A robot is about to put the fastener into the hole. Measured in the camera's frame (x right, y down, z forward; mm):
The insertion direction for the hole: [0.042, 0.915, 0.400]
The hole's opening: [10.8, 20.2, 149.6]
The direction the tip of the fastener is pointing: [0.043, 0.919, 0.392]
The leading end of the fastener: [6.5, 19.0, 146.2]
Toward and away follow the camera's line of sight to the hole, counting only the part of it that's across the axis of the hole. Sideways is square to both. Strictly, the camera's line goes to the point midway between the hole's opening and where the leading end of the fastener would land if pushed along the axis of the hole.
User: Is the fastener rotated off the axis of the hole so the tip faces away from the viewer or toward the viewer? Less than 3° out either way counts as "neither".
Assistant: neither
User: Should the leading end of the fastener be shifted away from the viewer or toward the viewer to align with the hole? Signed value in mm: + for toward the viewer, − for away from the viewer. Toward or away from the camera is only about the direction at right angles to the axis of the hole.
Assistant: -2.8
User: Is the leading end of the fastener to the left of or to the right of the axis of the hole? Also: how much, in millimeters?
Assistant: left, 4.1 mm
